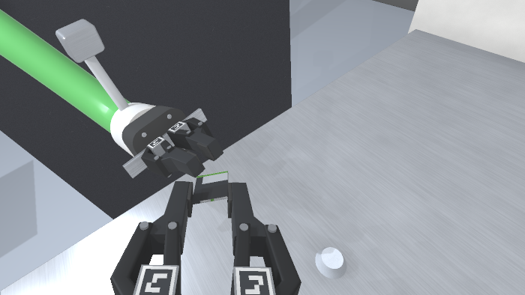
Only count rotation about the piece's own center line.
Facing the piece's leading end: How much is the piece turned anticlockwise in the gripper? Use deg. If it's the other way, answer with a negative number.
-14
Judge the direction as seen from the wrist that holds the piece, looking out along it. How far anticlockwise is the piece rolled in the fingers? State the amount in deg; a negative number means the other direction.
14
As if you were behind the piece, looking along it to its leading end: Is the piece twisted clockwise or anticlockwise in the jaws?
anticlockwise
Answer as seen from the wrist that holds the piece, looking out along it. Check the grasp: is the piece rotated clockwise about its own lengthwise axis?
no
